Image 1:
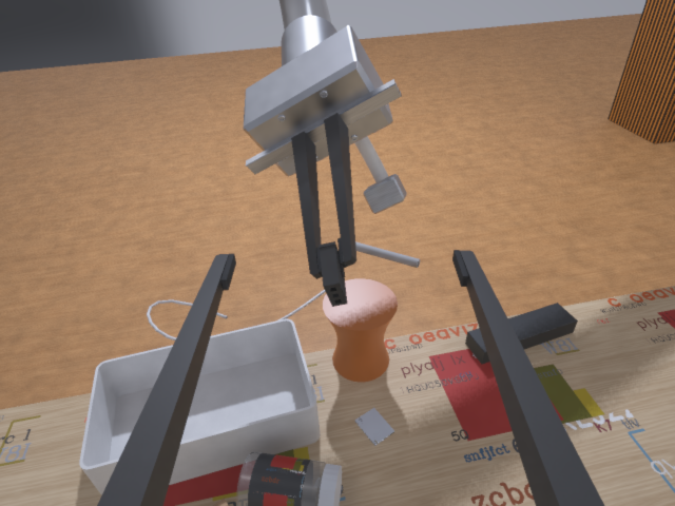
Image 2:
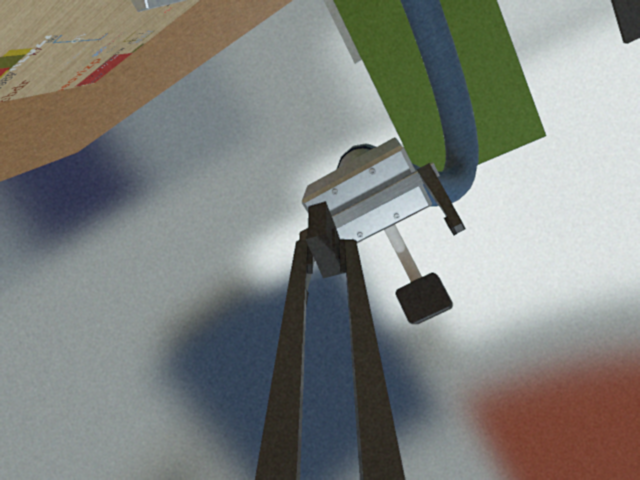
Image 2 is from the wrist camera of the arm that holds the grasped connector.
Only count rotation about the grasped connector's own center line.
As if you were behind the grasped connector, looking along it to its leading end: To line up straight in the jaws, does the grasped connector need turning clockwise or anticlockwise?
Clockwise
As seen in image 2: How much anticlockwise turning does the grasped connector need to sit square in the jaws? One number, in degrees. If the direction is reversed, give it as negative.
-17
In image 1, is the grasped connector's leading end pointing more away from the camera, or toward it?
Toward
